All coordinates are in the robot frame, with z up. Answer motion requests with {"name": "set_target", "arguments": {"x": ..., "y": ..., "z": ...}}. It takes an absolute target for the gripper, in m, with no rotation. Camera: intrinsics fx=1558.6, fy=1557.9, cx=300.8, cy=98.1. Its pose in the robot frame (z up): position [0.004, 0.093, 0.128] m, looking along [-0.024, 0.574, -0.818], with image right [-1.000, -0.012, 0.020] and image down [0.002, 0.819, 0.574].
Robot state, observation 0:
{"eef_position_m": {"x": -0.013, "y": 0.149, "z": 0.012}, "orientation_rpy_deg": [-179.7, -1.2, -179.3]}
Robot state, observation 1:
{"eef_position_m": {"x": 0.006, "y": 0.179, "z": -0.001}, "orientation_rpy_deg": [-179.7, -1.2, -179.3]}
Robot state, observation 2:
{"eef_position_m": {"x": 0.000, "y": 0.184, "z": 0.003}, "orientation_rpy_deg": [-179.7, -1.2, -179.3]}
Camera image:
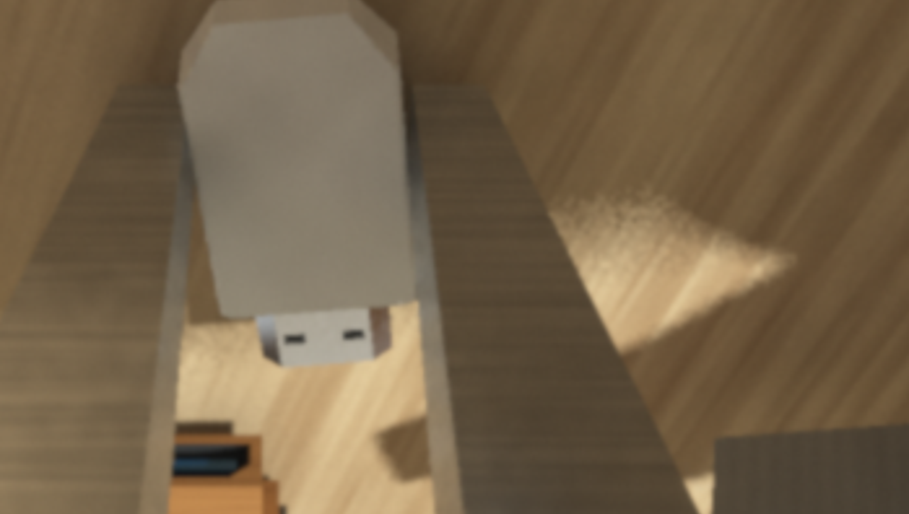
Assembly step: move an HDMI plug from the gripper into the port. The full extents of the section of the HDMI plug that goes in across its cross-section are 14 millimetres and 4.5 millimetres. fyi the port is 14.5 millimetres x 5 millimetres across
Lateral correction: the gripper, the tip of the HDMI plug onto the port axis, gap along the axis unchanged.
{"name": "set_target", "arguments": {"x": 0.016, "y": 0.184, "z": 0.003}}
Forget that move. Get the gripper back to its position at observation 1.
{"name": "set_target", "arguments": {"x": 0.006, "y": 0.179, "z": -0.001}}
